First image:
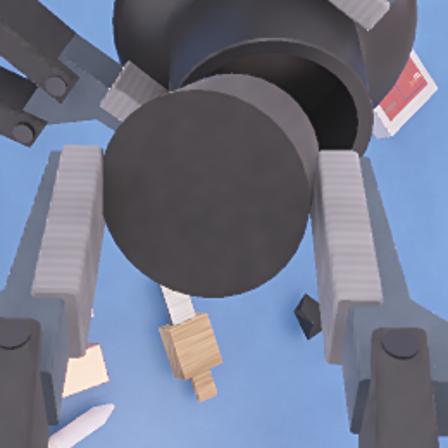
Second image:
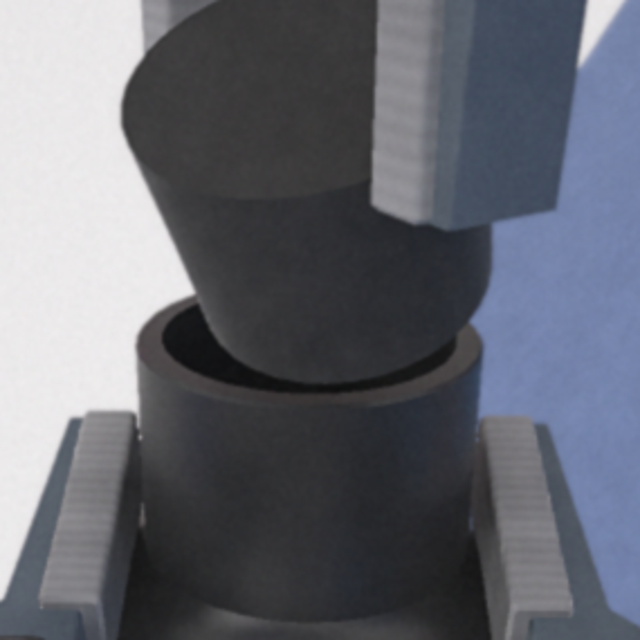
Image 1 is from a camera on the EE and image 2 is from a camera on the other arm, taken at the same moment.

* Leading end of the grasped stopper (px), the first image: (234, 157)
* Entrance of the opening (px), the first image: (269, 128)
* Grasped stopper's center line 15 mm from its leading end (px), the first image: (215, 180)
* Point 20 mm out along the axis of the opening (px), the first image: (273, 198)
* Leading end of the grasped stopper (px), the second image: (345, 274)
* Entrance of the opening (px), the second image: (309, 334)
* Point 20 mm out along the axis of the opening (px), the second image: (312, 154)
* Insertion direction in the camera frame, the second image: [-0.01, 0.89, 0.45]
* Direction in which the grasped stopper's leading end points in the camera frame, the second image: [0.19, 0.62, 0.76]
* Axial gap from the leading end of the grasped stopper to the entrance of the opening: 8.8 mm
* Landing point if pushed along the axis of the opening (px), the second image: (343, 352)
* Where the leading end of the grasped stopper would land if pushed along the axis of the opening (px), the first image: (234, 128)
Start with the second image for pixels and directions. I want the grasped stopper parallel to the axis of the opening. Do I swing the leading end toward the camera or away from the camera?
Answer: Toward
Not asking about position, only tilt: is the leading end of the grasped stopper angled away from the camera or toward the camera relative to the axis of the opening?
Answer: Away
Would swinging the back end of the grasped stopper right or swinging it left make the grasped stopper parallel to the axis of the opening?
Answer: Right
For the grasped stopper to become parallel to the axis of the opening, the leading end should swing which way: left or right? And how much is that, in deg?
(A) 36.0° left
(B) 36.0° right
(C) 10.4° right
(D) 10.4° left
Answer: D
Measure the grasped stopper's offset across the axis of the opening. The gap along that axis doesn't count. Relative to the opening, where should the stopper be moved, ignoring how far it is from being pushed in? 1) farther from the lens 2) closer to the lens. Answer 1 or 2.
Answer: 1
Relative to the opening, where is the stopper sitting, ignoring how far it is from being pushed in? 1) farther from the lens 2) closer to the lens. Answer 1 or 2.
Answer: 2
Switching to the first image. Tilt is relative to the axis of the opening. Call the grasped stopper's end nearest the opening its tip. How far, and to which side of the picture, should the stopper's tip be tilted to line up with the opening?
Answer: 11.8° to the left
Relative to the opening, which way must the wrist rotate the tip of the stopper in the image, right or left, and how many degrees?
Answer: Left, 11.8 degrees
